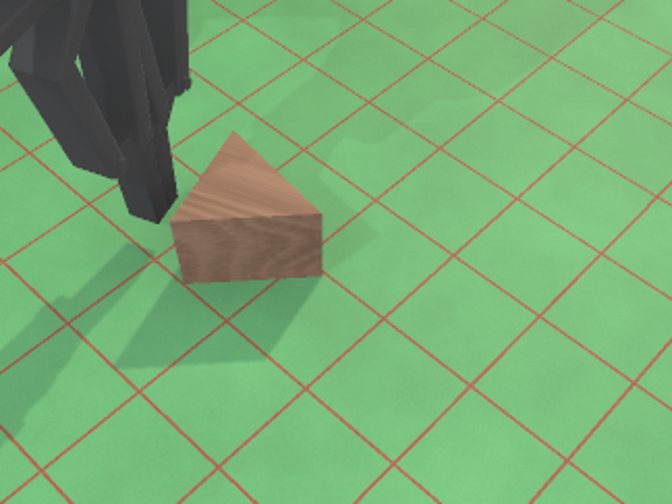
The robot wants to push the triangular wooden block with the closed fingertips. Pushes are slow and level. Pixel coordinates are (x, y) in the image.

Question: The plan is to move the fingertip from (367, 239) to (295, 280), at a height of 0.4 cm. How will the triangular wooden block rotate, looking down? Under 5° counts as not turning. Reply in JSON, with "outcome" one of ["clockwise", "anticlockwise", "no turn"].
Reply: {"outcome": "clockwise"}
